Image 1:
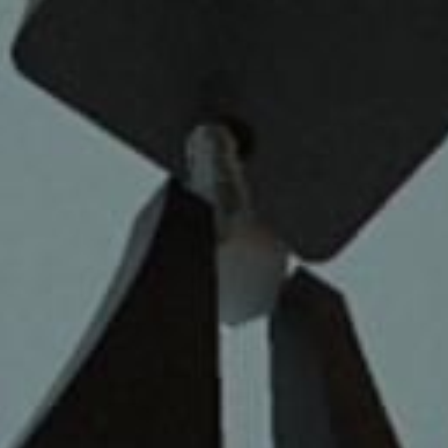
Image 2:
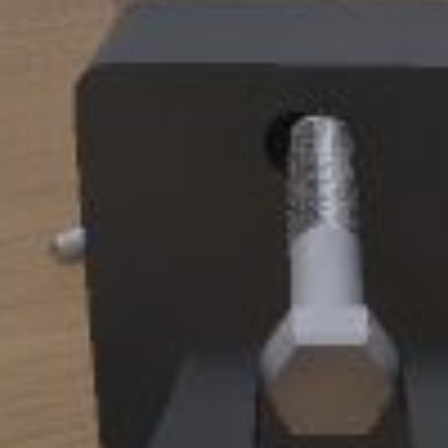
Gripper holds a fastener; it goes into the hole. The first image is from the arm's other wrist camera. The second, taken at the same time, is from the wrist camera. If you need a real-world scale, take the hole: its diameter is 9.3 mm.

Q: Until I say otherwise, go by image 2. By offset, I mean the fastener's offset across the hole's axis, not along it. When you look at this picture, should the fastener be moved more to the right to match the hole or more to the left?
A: left
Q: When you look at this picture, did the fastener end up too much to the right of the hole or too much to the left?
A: right
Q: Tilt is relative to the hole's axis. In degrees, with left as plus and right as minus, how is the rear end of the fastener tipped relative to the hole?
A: -3.4°
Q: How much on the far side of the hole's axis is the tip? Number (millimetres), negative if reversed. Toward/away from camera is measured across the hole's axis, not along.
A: -1.6
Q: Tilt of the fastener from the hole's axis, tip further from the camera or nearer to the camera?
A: Nearer
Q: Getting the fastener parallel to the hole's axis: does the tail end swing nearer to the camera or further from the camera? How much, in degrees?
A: Nearer, 6.3°
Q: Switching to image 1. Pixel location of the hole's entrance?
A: (228, 141)
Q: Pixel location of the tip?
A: (210, 144)
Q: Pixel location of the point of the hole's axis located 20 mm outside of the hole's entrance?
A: (234, 197)
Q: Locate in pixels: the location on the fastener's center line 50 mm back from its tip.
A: (234, 273)
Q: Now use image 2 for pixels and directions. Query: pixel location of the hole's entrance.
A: (298, 144)
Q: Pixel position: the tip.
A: (320, 141)
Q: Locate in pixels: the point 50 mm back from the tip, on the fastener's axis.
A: (329, 371)
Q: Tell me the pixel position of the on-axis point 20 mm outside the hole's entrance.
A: (291, 203)
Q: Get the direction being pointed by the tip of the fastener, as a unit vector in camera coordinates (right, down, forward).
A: [-0.01, -0.56, 0.83]
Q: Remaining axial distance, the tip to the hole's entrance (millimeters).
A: 2.4 mm
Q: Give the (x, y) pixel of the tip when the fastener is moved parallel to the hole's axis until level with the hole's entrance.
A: (320, 134)
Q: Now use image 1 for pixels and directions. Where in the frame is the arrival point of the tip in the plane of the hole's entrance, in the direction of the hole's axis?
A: (210, 137)
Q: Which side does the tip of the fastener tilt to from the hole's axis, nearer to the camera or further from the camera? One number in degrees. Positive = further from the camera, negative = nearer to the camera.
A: 6.8
